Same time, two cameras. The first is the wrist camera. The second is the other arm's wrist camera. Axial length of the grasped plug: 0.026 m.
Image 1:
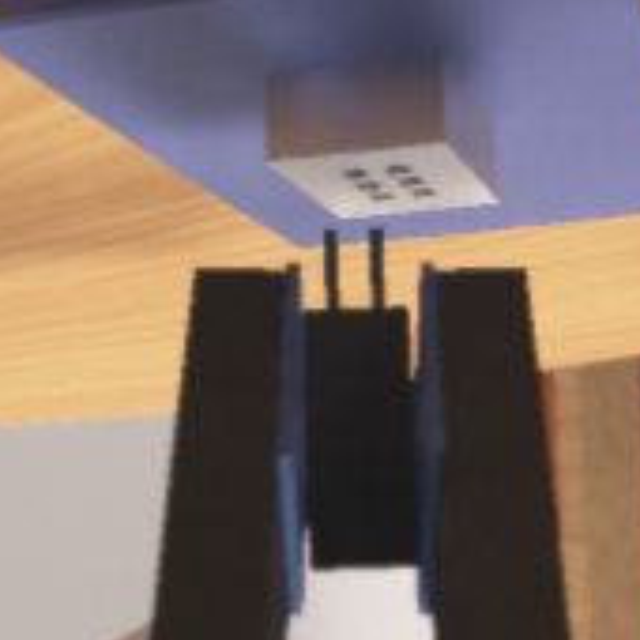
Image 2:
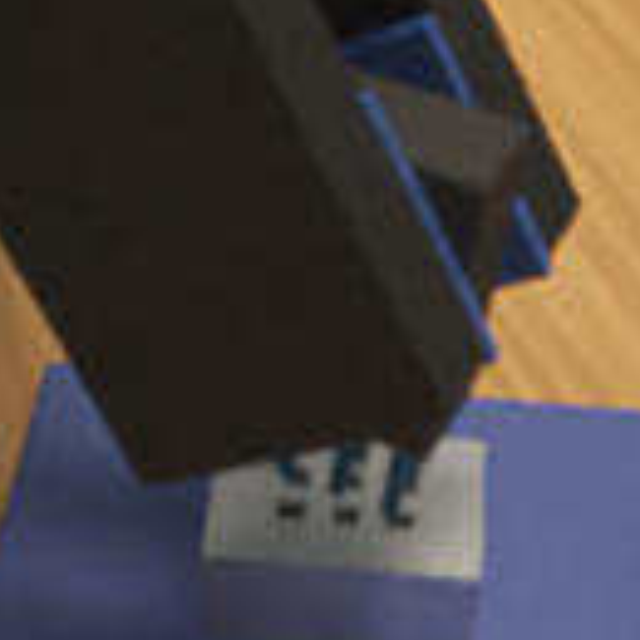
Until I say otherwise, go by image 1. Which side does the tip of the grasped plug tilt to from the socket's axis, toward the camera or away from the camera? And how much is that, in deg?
Toward, 5°
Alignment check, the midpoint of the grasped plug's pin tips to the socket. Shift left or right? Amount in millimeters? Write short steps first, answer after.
Tip at [353, 237], socket at [388, 184]
Gap along the axis ≈ 4.1 mm
Pushed straight in, it lands at [352, 187]
Its miss has a component of 35.6 px left
Scale that way ≈ 12.6 px/mm
Offset = 35.6 / 12.6 = 2.8 mm
Final answer: Right, 2.8 mm
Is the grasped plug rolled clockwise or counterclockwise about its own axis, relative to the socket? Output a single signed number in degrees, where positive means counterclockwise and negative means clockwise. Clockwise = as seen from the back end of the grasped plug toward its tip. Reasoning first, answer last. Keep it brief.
Across its tip, its midline runs from [324, 238] to [382, 236]
Matched to the socket, that would run from [325, 239] to [380, 235]
So it's rolled about 18° clockwise
Final answer: -18
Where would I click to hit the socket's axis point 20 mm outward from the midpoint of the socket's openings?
[392, 435]
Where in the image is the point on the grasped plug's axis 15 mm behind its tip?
[359, 427]
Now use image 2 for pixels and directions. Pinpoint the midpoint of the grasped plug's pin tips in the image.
[347, 475]
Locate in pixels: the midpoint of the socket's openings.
[347, 497]
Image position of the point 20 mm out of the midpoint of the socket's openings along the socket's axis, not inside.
[366, 236]
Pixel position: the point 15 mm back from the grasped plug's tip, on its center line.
[384, 280]
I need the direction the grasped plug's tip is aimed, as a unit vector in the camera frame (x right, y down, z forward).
[-0.13, 0.79, 0.60]
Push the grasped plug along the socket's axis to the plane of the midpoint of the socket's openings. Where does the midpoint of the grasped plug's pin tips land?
[344, 526]
